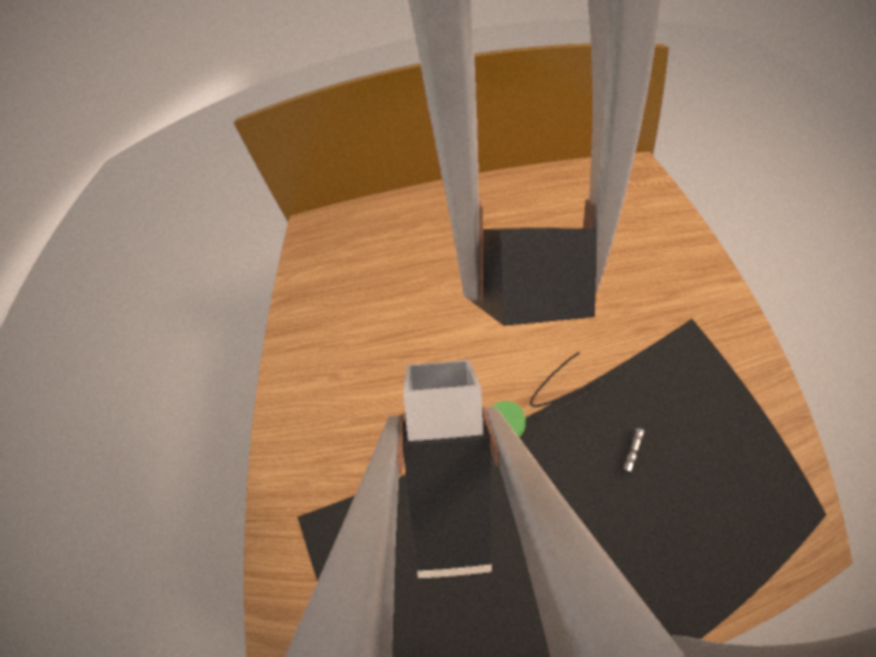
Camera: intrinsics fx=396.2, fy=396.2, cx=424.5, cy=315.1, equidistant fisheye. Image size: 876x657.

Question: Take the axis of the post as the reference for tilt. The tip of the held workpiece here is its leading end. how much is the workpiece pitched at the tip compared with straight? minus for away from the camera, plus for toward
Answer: -3.0°
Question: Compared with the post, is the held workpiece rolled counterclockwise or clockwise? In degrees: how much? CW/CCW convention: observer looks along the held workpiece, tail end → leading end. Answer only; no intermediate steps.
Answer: counterclockwise, 6.6°
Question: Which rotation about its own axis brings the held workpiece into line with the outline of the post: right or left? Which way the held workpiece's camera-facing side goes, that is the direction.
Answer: left
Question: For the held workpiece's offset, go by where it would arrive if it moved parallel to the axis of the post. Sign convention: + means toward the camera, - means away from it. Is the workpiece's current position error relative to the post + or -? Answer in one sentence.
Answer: The error is +.
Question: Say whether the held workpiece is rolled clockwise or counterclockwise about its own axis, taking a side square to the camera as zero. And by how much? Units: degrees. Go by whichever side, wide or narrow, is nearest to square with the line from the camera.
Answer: counterclockwise, 22.1°
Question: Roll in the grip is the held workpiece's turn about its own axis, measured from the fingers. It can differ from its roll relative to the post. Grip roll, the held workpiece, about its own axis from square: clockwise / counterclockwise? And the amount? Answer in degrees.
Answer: counterclockwise, 11.0°
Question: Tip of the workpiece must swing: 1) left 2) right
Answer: 2
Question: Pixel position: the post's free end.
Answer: x=439, y=374
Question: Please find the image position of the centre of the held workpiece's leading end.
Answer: x=527, y=309
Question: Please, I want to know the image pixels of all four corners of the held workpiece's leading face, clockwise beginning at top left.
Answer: x=470, y=302, x=545, y=296, x=595, y=317, x=502, y=326
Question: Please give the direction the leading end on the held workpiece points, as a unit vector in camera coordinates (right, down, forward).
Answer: [0.05, 0.97, 0.22]
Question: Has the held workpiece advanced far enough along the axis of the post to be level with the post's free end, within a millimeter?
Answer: no
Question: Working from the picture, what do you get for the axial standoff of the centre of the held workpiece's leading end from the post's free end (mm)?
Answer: 26 mm
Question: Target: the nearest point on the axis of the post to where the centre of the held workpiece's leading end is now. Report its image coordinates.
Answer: x=435, y=309
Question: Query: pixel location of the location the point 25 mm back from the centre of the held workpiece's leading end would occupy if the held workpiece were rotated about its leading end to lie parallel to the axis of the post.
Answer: x=523, y=237
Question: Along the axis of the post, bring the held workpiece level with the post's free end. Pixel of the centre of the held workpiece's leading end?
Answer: x=529, y=379
